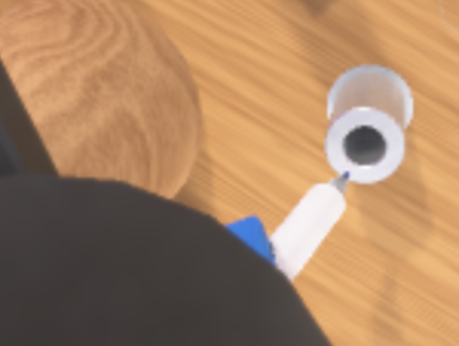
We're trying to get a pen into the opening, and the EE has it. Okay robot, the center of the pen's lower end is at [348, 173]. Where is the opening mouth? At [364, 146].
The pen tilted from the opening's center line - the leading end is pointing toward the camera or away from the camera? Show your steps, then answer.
Leading end at [348, 173]
30 mm back along its center line: [296, 239]
If it were straight, that would be at [338, 229]
The difference has a component of 20.3 px away from the camera
At about 4.44 px/mm, that's 20.3 / 4.44 = 4.6 mm
Its tail end leans asin(4.6 / 30) = 9° that way, so its leading end points toward the camera
Answer: toward
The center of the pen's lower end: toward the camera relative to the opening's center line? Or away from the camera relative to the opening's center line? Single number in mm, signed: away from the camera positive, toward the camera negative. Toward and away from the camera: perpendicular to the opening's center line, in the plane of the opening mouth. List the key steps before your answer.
Leading end at [348, 173], opening at [364, 146]
Gap along the axis ≈ 6.4 mm
Pushed straight in, it lands at [349, 163]
Its miss has a component of 18.5 px away from the camera
Scale that way ≈ 3.94 px/mm
Offset = 18.5 / 3.94 = 4.7 mm
Answer: 4.7
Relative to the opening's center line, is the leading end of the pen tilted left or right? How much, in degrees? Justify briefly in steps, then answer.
Leading end at [348, 173]
30 mm back along its center line: [296, 239]
If it were straight, that would be at [338, 229]
The difference has a component of 41.1 px left
At about 4.97 px/mm, that's 41.1 / 4.97 = 8.3 mm
Its tail end leans asin(8.3 / 30) = 16° that way, so its leading end points right
Answer: 16° right
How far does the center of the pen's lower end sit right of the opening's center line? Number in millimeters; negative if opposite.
-2.8
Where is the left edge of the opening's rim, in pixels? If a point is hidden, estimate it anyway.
[343, 143]
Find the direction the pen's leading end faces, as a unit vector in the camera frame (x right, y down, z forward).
[0.46, -0.45, 0.77]
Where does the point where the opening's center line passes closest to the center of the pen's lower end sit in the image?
[363, 156]
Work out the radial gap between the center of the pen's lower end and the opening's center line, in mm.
5.5
